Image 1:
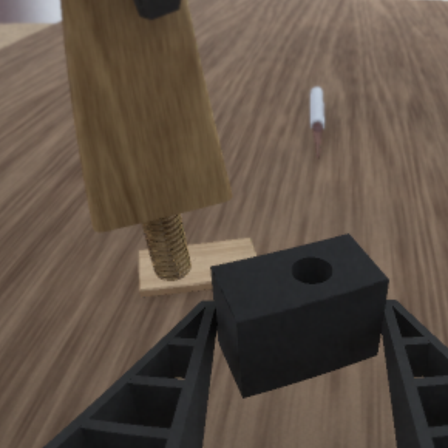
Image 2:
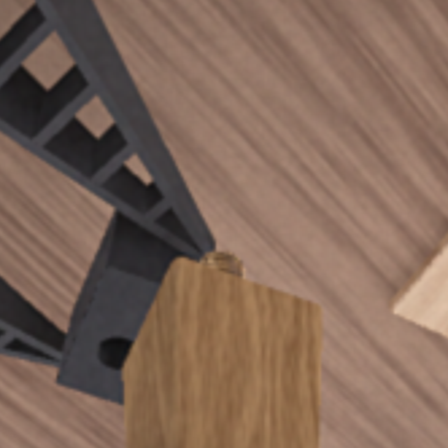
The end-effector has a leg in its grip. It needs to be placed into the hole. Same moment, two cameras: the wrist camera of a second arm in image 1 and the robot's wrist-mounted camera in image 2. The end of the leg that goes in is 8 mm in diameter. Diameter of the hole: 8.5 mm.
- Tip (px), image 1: (173,269)
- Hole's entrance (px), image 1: (311,270)
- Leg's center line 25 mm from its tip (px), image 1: (149,164)
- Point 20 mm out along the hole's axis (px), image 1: (315,187)
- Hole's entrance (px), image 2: (118,353)
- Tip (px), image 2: (220,268)
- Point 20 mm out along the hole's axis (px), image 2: (106,429)
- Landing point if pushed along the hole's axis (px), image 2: (220,266)
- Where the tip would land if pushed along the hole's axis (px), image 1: (173,270)
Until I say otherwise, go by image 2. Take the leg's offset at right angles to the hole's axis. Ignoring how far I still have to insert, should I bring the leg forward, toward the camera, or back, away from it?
I should bring it back.
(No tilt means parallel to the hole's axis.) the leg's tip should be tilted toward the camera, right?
yes
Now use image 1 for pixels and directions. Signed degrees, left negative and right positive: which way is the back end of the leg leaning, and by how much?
-4°
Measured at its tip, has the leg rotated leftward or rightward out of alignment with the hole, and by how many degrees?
Rightward, 4°
